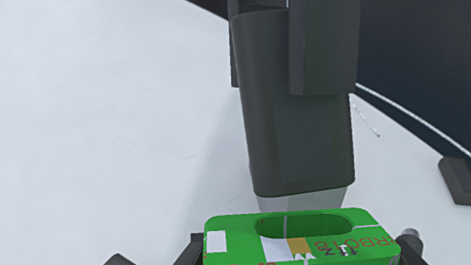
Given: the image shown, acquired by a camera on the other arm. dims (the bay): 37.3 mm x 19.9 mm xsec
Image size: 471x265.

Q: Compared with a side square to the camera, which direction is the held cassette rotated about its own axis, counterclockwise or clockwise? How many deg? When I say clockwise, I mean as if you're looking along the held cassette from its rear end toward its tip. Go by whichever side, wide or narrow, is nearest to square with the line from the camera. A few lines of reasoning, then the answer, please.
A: Across its tip, its midline runs from (256, 193) to (350, 179)
Square to the camera, that would run from (256, 190) to (352, 181)
So it's rolled about 10° counterclockwise
Final answer: Counterclockwise, 10°
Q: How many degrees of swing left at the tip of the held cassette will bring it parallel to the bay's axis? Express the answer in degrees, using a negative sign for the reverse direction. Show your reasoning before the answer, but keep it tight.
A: Tip at (304, 185)
50 mm back along its center line: (288, 40)
If it were straight, that would be at (307, 39)
The difference has a component of 19.1 px left
At about 3.09 px/mm, that's 19.1 / 3.09 = 6.2 mm
Its rear end leans asin(6.2 / 50) = 7° that way, so its tip points right
Final answer: 7
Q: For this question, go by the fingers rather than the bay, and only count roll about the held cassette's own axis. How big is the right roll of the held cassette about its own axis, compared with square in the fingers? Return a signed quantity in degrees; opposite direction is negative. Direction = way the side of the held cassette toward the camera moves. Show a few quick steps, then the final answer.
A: Across its tip, its midline runs from (256, 193) to (350, 179)
Square in the fingers, that would run from (263, 198) to (339, 174)
So it's rolled about 27° left
Final answer: -27
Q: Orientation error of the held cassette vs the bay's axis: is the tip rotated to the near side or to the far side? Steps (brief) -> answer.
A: If it were straight, the held cassette would be seen about 71° from end-on
It's seen about 73° from end-on
Its rear end leans 73 - 71 = 2° to the far side, so its tip points to the near side
Final answer: Near side
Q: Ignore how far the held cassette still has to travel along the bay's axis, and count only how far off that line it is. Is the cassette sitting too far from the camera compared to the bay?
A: No
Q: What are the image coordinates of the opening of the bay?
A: (304, 224)
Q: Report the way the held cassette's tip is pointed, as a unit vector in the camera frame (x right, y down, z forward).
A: [0.13, 0.94, 0.33]
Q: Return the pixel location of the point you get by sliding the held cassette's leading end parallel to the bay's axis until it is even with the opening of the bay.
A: (302, 229)
